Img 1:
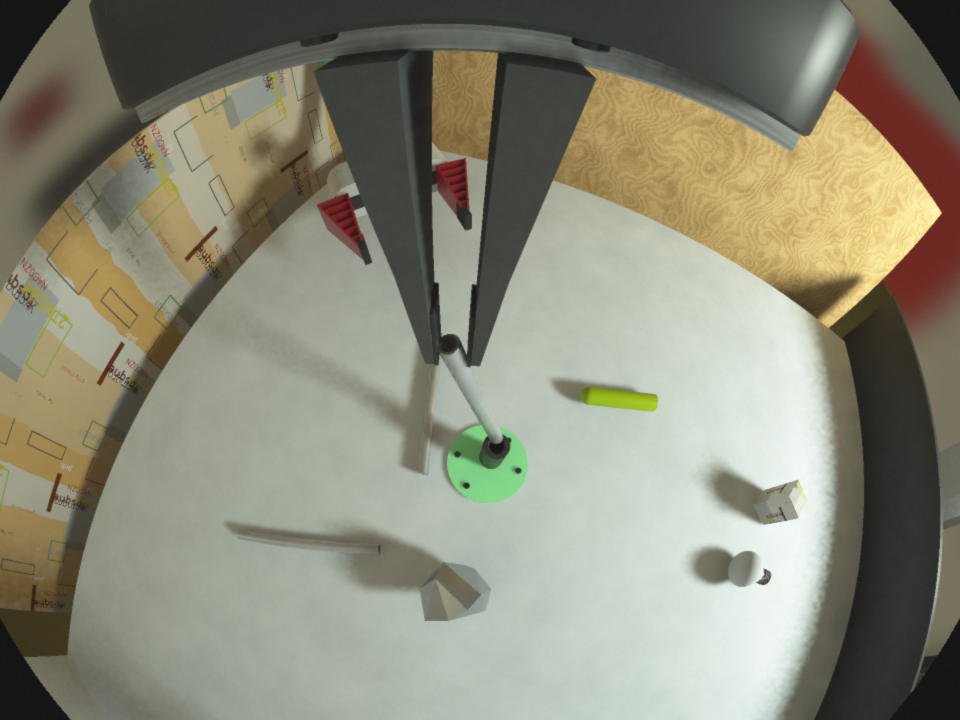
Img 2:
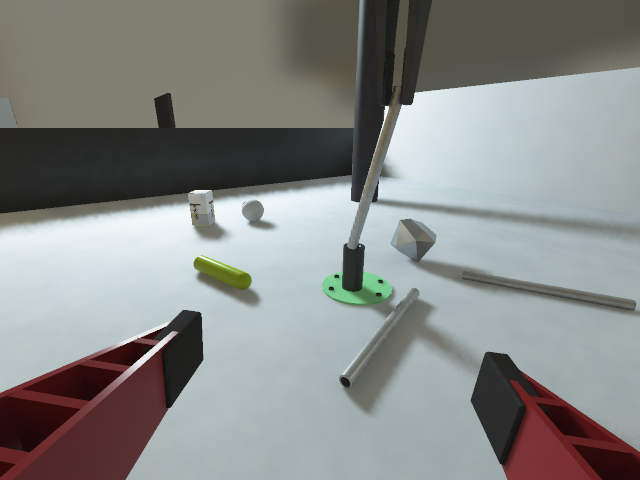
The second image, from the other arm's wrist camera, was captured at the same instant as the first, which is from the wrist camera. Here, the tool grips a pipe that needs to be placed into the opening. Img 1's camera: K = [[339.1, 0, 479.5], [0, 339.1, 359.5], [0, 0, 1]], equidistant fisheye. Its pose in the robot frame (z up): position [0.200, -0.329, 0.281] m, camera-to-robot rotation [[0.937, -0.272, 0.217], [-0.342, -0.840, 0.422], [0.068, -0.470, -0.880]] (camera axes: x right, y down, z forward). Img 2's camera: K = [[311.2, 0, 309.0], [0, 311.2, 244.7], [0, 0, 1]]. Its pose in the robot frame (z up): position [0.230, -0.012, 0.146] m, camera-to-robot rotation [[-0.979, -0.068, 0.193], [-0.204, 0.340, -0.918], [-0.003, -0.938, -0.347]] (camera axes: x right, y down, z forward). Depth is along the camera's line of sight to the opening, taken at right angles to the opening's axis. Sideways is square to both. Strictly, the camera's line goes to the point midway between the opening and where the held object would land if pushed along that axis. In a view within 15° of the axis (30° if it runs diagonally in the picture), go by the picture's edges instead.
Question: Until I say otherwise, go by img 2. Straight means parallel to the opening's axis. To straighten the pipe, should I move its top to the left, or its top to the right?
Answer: Top to the left
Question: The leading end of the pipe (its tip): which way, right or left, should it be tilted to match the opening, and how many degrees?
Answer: Right, 13°
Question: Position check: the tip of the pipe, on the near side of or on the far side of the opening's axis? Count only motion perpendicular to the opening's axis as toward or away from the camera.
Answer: Near side
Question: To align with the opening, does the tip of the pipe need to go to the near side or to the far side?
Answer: Far side
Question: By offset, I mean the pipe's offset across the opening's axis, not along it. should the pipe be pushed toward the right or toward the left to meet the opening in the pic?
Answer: toward the right
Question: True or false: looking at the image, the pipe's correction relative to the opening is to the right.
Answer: True
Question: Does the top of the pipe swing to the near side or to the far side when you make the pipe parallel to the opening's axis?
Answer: Far side
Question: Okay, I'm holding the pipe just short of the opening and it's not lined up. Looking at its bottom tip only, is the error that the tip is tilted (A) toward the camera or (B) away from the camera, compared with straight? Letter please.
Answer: B
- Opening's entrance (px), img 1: [496, 445]
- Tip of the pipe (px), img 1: [496, 437]
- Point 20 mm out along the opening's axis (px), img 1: [500, 438]
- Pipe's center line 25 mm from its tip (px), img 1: [491, 427]
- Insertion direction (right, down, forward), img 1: [-0.07, 0.47, 0.88]
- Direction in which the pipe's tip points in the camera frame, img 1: [0.18, 0.46, 0.87]
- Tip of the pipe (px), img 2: [351, 246]
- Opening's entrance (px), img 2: [354, 246]
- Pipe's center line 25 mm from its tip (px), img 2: [359, 221]
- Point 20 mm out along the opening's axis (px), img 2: [355, 225]
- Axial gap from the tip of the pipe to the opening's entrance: 1.3 mm
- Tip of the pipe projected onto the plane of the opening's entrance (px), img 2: [351, 248]
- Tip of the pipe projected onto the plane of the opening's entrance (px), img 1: [496, 437]
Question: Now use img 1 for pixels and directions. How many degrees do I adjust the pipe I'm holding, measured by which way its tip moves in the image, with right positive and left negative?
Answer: -13°
